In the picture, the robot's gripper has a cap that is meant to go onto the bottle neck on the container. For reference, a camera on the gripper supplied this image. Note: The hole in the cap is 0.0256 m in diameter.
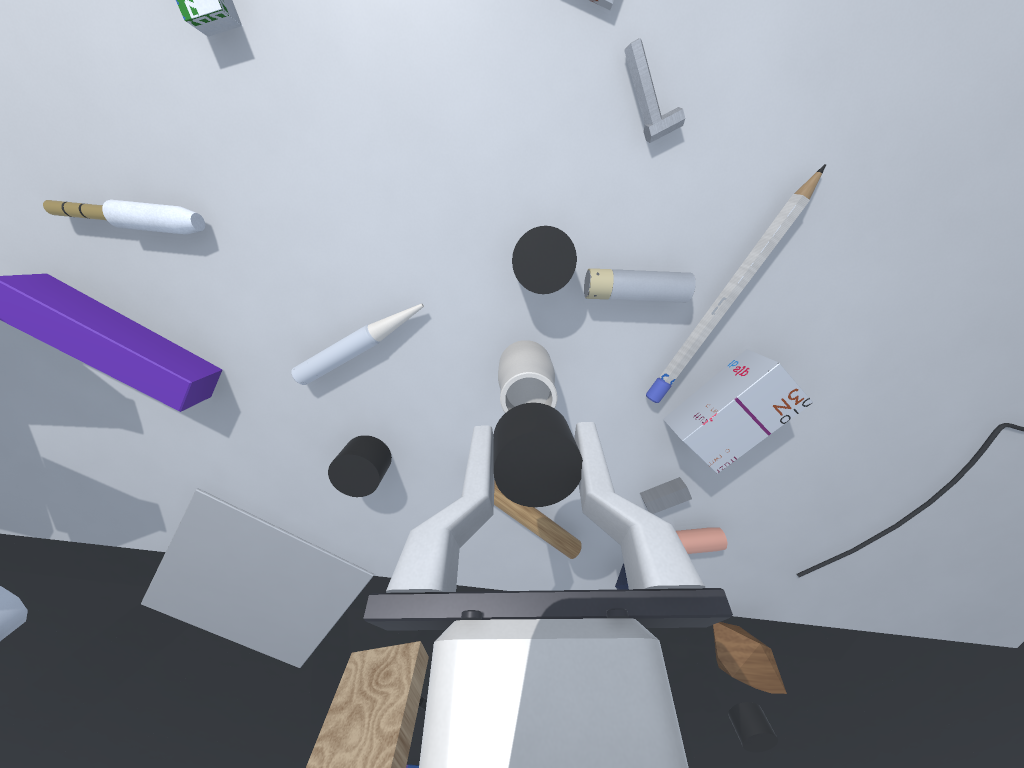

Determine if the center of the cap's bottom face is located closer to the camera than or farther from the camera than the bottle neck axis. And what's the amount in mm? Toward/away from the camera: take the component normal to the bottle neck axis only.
farther, 5 mm

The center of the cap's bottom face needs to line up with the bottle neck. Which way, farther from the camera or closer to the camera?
closer

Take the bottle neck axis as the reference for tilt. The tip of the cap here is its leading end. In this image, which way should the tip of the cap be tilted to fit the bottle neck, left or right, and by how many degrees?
Right, 3 degrees

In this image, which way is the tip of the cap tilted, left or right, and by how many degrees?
Left, 3 degrees
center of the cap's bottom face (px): (531, 437)
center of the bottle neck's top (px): (528, 399)
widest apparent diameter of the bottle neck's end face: 55 px
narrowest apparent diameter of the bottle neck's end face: 50 px
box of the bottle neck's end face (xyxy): [501, 373, 556, 424]
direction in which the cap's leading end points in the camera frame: [-0.05, -0.36, 0.93]
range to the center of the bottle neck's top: 15.0 cm
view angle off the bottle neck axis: 24°
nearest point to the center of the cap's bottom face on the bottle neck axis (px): (531, 425)
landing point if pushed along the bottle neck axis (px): (528, 410)
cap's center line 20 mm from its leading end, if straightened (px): (534, 468)
